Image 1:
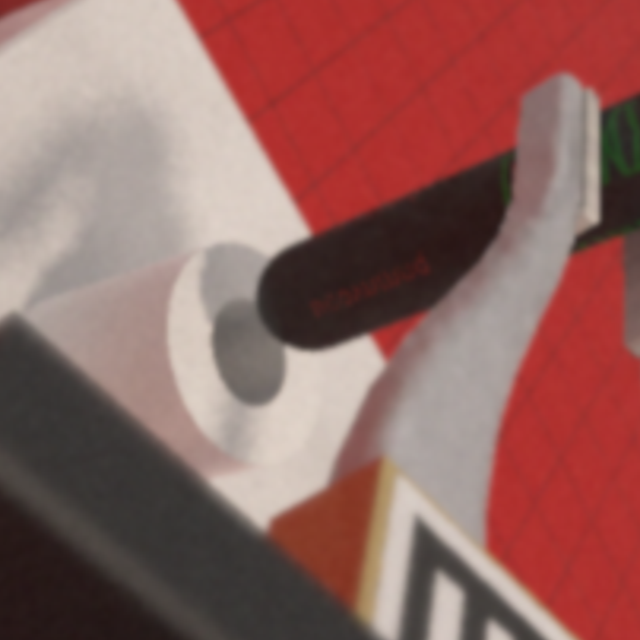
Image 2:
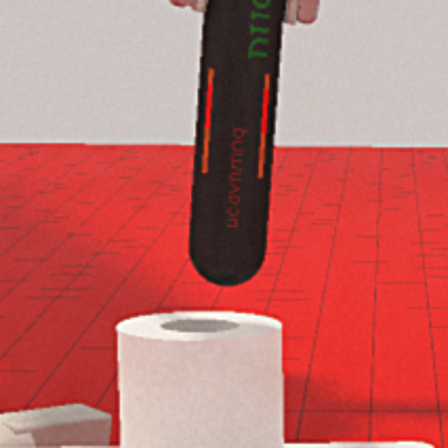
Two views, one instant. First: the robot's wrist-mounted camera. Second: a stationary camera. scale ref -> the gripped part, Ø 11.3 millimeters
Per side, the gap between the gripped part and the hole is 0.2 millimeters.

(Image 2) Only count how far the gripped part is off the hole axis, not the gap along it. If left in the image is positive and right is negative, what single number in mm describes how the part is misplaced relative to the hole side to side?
-3.7 mm

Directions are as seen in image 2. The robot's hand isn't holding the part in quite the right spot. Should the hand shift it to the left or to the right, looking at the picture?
It should shift it to the left.

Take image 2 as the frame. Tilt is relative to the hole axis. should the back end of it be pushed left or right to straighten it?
left

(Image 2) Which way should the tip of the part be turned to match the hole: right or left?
Right

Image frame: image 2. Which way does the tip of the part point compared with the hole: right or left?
Left
